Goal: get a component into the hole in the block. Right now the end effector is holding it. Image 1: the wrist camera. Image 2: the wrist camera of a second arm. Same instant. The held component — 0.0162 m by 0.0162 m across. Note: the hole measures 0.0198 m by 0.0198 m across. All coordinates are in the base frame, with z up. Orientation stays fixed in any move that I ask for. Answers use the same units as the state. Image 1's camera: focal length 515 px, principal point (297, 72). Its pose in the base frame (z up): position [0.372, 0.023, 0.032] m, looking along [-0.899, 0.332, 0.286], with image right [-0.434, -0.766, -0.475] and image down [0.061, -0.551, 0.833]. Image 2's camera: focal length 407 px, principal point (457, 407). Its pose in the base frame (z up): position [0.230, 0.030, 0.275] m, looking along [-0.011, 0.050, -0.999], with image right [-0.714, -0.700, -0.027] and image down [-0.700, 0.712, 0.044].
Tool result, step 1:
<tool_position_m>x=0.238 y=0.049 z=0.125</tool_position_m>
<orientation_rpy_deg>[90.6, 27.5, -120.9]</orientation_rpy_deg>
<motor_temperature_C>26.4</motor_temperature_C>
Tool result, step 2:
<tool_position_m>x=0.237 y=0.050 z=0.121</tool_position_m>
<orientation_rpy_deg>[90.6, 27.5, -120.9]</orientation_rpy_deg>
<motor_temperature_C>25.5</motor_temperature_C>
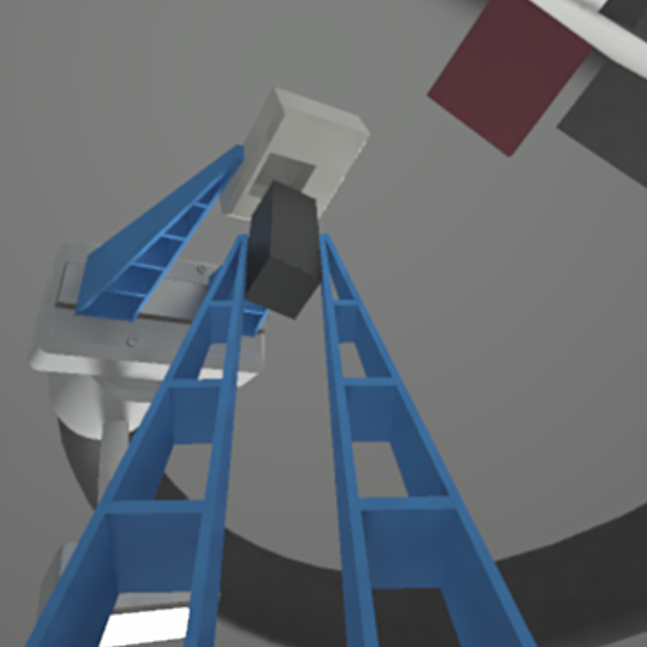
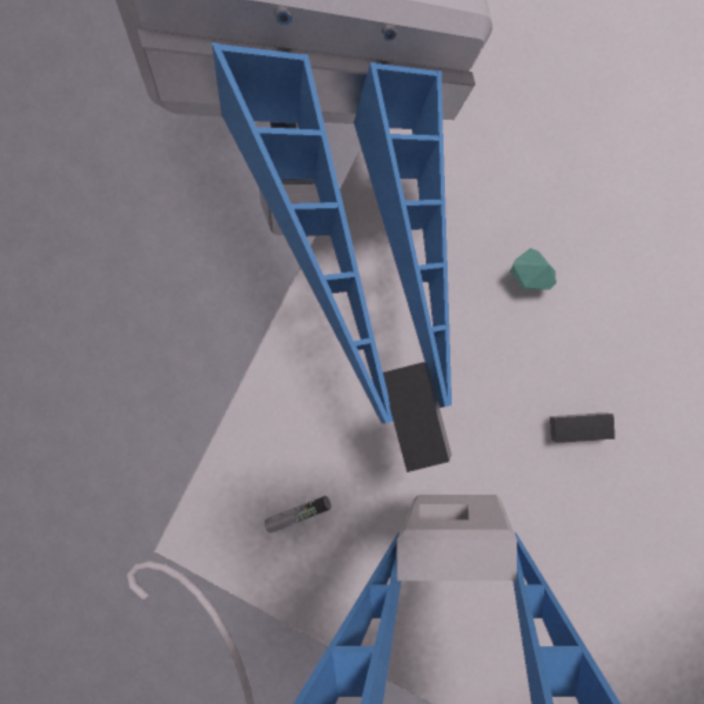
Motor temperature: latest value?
25.5 C
